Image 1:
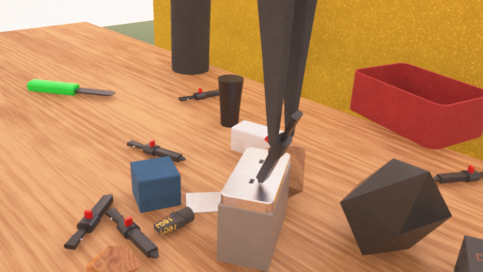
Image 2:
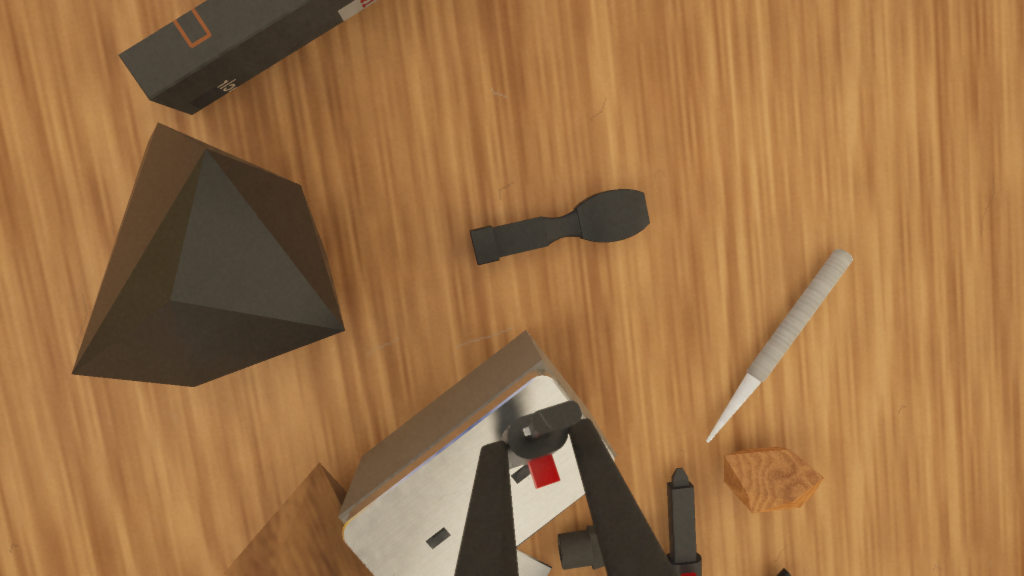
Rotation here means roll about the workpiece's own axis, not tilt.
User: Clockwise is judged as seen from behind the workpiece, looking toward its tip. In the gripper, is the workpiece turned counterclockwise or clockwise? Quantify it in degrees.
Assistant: Counterclockwise, 4°
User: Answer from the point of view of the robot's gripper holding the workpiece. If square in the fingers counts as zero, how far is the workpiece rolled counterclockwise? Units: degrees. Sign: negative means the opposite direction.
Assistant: 4
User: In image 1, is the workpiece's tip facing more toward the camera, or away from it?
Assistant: Away
